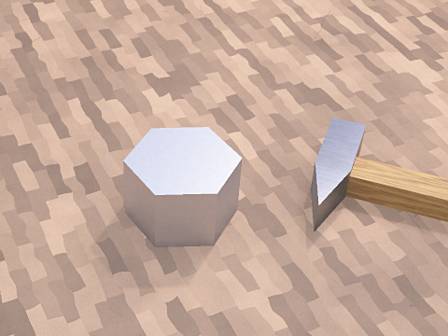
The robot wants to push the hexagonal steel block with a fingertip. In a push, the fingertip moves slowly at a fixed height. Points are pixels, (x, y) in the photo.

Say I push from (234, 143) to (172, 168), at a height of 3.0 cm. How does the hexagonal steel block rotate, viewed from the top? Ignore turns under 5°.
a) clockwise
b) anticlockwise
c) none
b
